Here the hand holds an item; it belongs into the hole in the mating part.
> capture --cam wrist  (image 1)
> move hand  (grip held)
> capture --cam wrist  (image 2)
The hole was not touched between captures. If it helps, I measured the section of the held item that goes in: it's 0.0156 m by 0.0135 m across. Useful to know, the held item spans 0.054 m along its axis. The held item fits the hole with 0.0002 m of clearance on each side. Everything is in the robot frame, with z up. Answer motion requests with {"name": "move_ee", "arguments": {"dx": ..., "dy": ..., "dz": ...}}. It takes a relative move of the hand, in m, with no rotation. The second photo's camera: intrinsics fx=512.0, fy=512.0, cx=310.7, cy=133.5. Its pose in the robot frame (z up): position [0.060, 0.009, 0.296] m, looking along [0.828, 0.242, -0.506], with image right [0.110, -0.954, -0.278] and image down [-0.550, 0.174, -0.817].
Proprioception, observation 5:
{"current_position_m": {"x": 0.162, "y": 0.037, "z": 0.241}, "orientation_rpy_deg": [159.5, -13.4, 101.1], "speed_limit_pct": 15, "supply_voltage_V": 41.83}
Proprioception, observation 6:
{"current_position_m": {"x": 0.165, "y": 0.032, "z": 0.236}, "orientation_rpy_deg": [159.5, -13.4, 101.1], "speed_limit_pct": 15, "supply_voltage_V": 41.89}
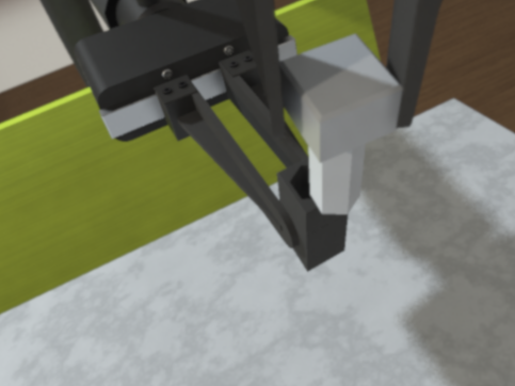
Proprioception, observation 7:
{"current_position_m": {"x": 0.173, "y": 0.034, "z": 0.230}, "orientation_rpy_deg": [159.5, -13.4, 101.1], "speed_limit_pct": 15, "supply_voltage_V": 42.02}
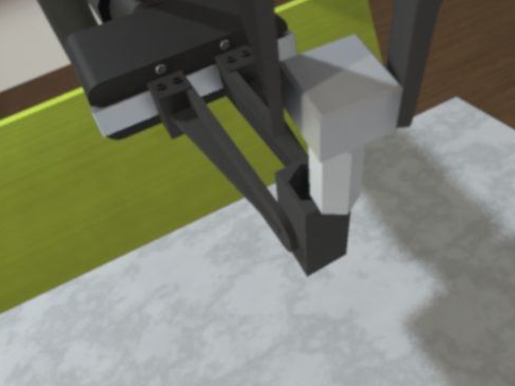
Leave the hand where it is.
{"name": "move_ee", "arguments": {"dx": 0.000, "dy": 0.000, "dz": 0.000}}
